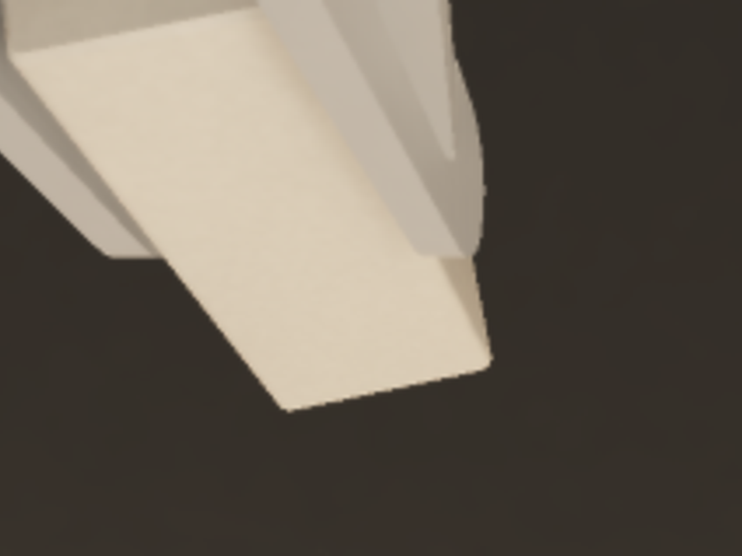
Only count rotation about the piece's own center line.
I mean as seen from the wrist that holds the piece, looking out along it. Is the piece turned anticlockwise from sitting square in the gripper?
yes
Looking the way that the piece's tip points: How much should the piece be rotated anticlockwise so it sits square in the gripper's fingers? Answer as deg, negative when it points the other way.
-13
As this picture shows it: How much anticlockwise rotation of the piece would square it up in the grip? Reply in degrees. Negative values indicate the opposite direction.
-13
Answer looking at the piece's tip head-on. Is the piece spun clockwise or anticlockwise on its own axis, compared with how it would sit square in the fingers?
clockwise
